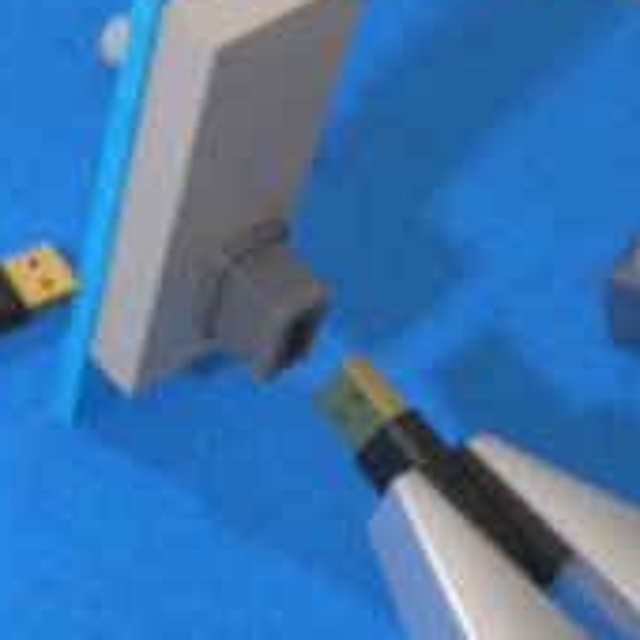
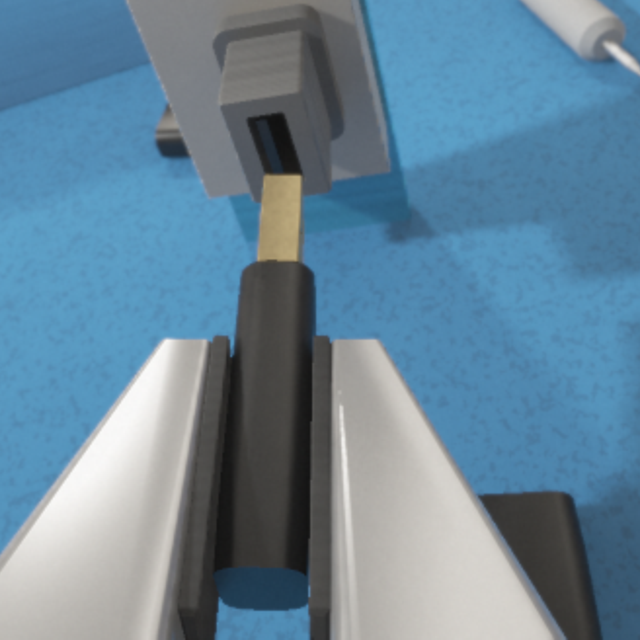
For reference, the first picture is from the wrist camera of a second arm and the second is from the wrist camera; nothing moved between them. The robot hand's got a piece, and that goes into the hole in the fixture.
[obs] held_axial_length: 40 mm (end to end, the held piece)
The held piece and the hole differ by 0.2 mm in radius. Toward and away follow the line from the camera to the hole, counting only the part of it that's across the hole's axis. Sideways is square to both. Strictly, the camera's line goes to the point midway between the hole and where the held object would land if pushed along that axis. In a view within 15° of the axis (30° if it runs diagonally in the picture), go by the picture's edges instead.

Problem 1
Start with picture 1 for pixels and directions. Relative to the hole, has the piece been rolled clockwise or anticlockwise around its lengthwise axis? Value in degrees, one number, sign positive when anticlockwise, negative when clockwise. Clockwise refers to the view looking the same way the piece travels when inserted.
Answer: -12
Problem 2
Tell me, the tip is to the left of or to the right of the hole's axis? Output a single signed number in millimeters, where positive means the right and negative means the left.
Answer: +0.3
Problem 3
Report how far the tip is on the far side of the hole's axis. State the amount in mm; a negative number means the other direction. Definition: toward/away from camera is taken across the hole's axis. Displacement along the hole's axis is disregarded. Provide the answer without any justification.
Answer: +1.7
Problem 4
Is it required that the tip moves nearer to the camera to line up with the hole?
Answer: Yes
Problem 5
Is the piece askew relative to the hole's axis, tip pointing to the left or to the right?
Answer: Right
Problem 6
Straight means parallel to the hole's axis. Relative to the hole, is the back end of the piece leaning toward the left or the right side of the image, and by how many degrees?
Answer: Toward the left side, 6 degrees
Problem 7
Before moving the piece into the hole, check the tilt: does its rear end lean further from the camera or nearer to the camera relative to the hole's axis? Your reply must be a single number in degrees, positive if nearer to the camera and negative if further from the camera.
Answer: -5
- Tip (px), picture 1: (336, 375)
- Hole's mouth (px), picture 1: (297, 339)
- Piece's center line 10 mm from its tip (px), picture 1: (375, 423)
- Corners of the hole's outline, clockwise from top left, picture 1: (293, 324), (316, 310), (301, 354), (278, 367)
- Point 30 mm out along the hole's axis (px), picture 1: (426, 469)
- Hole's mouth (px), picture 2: (276, 150)
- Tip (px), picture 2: (285, 204)
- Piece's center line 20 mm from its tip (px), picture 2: (275, 362)
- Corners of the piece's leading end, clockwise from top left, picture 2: (263, 173), (302, 173), (304, 232), (269, 232)
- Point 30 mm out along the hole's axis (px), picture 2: (261, 356)
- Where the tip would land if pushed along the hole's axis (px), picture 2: (287, 156)
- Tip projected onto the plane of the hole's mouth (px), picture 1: (301, 340)
